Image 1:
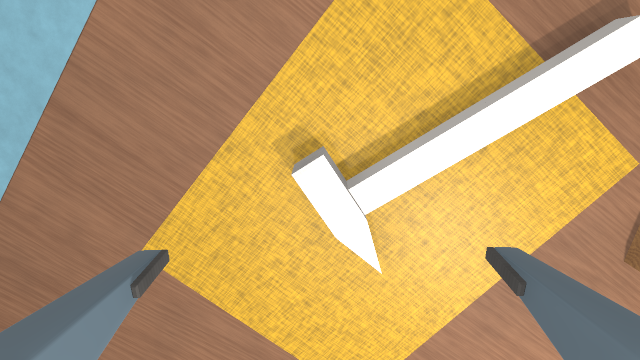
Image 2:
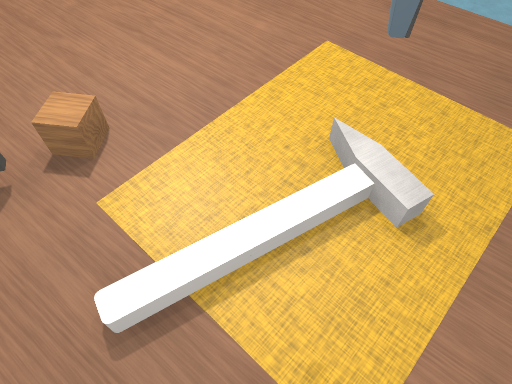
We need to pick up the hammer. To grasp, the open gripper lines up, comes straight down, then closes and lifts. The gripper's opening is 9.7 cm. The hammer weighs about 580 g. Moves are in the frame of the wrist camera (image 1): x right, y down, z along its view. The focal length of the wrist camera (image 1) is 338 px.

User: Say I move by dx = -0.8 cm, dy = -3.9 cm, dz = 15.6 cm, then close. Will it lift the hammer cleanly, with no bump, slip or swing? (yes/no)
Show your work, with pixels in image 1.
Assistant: Open fingertips: [249, 159] and [375, 158]
Their height above the table: 1.0 cm
Way in: a finger hits the hammer at [389, 165].
Answer: no
